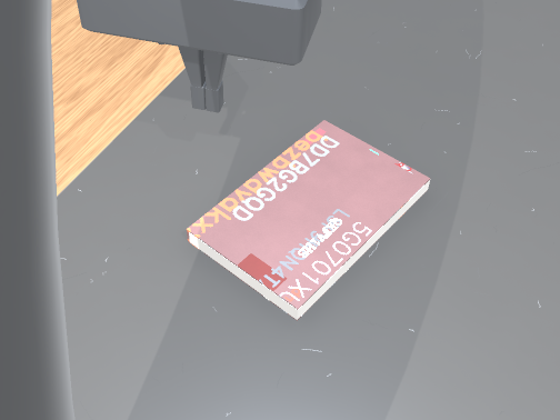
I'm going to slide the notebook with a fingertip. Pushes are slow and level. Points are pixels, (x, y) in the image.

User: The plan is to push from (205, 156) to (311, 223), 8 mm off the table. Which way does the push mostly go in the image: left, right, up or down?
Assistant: right

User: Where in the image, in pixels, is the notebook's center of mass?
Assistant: (312, 209)

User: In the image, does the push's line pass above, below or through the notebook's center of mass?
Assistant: Below it

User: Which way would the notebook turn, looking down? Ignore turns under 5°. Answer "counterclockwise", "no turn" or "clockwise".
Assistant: counterclockwise
